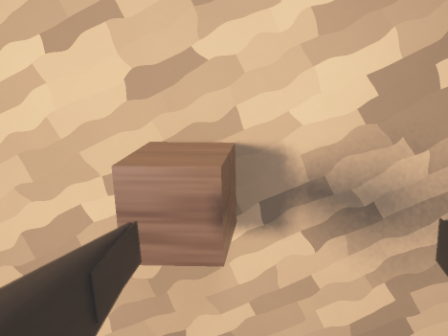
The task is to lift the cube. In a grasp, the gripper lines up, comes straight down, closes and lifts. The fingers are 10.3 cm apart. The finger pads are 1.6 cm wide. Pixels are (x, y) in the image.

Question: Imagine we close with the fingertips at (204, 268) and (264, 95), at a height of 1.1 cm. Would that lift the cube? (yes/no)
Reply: yes
